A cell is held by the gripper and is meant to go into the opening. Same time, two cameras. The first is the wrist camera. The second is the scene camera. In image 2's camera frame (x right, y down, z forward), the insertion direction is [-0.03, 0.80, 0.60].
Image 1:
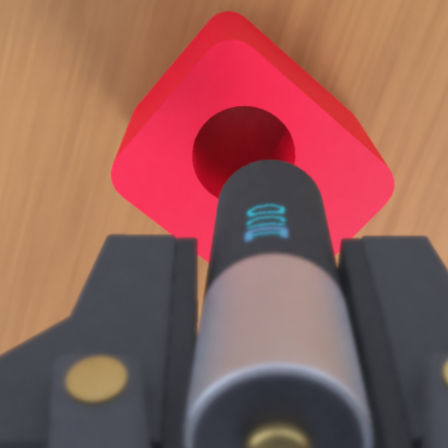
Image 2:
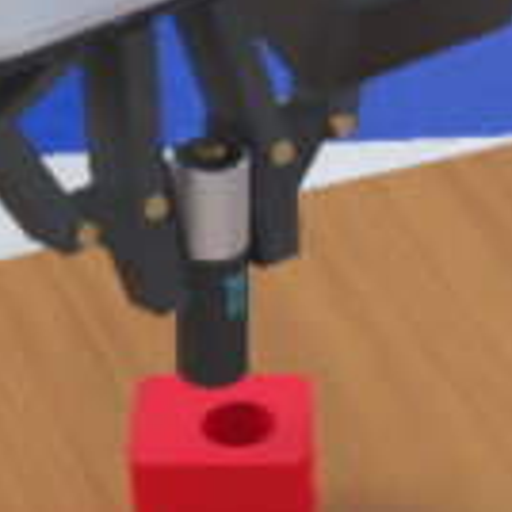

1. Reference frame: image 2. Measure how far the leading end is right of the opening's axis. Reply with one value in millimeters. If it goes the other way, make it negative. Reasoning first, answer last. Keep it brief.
Leading end at [212, 369], opening at [238, 424]
Gap along the axis ≈ 13.5 mm
Pushed straight in, it lands at [216, 423]
Its miss has a component of 22.0 px left
Scale that way ≈ 5.01 px/mm
Offset = 22.0 / 5.01 = 4.4 mm
=> -4.4

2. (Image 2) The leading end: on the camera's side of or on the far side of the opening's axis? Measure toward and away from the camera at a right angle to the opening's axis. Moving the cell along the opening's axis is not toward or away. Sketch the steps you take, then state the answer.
Image 2: leading end at [212, 369], opening at [238, 424]
Image 1: leading end at [270, 209], opening at [243, 156]
Let g be the gap along the axis, d the offset away from image 2's camera, and s the offset to the right in image 2
s ≈ -4.4 mm
In image 2 it looks 11.1 mm out along the axis: 0.79 g + 0.61 d = 11.1
In image 1 it looks 2.8 mm across the axis (right is positive): -0.65 d - 0.76 s = 2.8
Solving: g = 13.4 mm, d = 0.8 mm
=> Far side

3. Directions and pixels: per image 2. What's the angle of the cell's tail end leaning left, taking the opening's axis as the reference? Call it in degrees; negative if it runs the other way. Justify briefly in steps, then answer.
Leading end at [212, 369]
50 mm back along its center line: [210, 153]
If it were straight, that would be at [197, 156]
The difference has a component of 13.0 px right
At about 5.37 px/mm, that's 13.0 / 5.37 = 2.4 mm
Its tail end leans asin(2.4 / 50) = 3° that way, so its leading end points left
=> -3

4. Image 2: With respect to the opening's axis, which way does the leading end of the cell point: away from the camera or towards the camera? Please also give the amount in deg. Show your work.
Leading end at [212, 369]
50 mm back along its center line: [210, 153]
If it were straight, that would be at [197, 156]
The difference has a component of 3.2 px away from the camera
At about 2.85 px/mm, that's 3.2 / 2.85 = 1.1 mm
Its tail end leans asin(1.1 / 50) = 1° that way, so its leading end points towards the camera
=> Towards, 1 deg
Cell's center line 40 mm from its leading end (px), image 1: [275, 374]
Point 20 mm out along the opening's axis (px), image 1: [249, 205]
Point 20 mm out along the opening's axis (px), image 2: [233, 344]
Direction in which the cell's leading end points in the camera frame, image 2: [-0.07, 0.82, 0.57]
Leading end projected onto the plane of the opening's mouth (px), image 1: [264, 176]

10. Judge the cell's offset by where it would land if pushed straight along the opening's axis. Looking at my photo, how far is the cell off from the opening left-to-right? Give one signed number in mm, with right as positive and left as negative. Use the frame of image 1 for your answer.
+2.6 mm
